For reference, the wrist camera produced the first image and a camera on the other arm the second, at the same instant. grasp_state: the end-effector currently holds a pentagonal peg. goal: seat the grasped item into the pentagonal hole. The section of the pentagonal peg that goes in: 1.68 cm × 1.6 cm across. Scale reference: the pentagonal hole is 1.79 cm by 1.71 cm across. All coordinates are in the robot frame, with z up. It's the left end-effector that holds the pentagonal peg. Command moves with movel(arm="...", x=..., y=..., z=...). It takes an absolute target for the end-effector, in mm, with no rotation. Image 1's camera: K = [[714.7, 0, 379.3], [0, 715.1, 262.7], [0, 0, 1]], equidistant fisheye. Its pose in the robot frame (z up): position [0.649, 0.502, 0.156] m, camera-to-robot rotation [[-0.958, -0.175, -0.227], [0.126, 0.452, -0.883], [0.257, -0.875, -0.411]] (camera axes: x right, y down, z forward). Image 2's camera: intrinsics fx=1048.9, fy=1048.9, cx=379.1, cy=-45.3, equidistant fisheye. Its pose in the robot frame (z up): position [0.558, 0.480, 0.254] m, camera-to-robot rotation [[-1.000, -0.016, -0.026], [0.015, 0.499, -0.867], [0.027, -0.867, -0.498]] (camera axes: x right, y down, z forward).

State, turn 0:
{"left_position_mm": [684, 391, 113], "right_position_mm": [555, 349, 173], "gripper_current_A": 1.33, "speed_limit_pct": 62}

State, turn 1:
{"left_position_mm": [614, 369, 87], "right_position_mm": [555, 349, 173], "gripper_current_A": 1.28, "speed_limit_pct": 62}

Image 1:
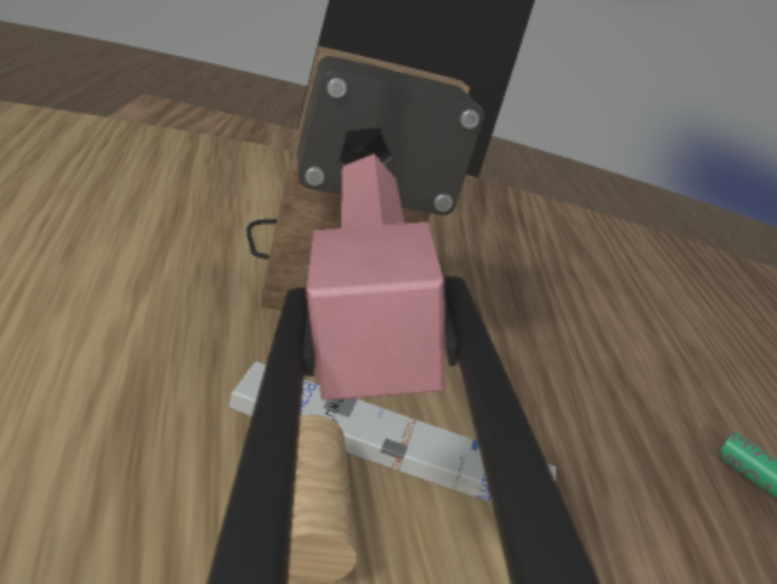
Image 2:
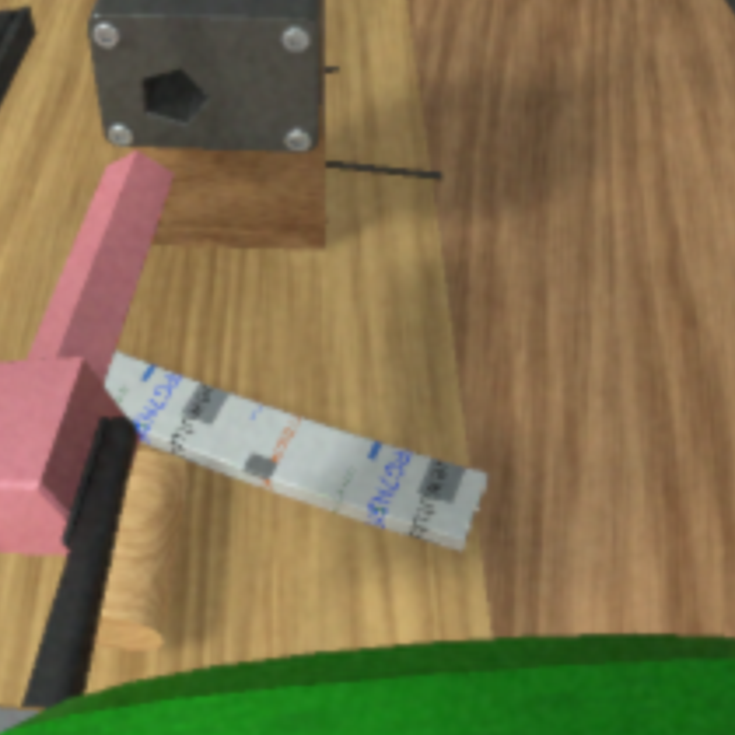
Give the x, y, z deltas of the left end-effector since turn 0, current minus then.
[-70, -22, -26]
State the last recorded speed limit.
62%
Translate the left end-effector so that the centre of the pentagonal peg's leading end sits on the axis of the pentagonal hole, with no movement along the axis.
movel(arm="left", x=611, y=369, z=87)
